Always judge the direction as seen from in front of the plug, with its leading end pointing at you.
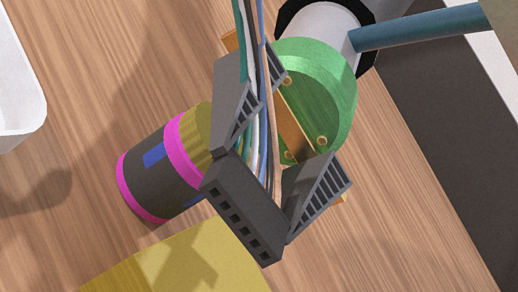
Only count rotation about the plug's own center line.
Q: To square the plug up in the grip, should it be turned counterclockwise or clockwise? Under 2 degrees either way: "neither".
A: Clockwise
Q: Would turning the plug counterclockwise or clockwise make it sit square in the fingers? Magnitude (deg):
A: 5 degrees clockwise
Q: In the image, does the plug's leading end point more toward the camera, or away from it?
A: Toward
